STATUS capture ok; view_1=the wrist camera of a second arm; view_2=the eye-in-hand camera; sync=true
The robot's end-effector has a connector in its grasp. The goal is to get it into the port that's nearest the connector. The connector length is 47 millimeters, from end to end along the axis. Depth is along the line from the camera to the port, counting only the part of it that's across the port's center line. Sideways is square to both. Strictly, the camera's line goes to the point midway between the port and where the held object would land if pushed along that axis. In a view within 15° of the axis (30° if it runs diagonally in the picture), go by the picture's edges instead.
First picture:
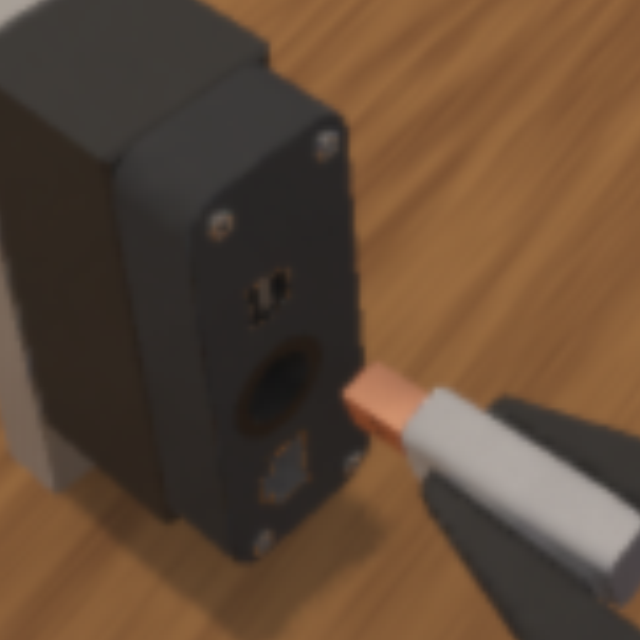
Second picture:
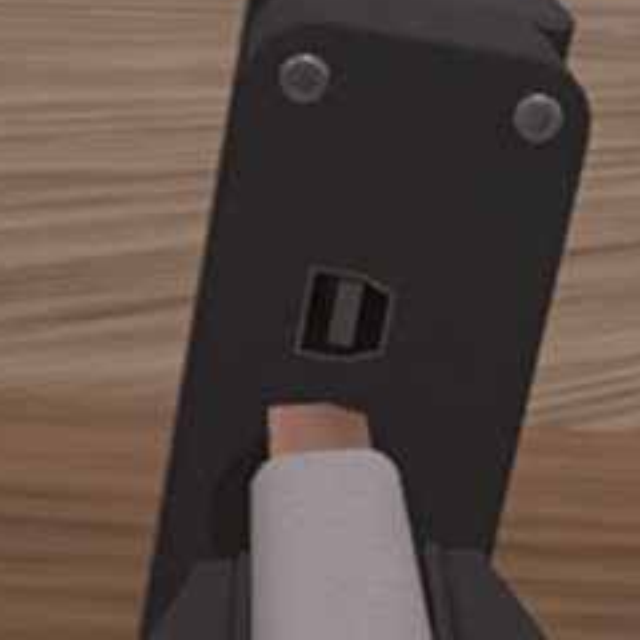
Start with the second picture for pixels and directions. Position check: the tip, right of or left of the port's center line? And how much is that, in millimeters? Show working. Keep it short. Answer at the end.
Tip at x=319, y=450, port at x=346, y=316
Gap along the axis ≈ 22.2 mm
Pushed straight in, it lands at x=316, y=320
Its miss has a component of 29.7 px left
Scale that way ≈ 10.67 px/mm
Offset = 29.7 / 10.67 = 2.8 mm
Answer: 2.8 mm left
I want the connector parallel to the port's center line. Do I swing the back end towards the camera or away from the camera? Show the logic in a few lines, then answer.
If it were straight, the connector would be seen about 31° from end-on
It's seen about 30° from end-on
Its back end leans 31 - 30 = 1° towards the camera, so its tip points away from the camera
Answer: Away
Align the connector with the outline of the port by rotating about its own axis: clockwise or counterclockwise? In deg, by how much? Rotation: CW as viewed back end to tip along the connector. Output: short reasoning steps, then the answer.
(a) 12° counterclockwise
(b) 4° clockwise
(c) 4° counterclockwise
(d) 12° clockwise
Across its tip, its midline runs from x=271, y=453 to x=366, y=447
Matched to the port, that would run from x=272, y=444 to x=365, y=456
So it's rolled about 12° counterclockwise
Answer: d
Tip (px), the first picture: x=364, y=389
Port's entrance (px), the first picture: x=268, y=296
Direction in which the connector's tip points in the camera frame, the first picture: [-0.73, -0.37, 0.57]
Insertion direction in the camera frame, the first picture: [-0.71, -0.42, 0.56]
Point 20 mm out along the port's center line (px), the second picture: x=353, y=430
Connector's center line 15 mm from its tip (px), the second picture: x=330, y=568
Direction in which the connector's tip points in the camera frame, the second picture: [-0.07, -0.18, 0.98]
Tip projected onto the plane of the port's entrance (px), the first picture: x=256, y=310
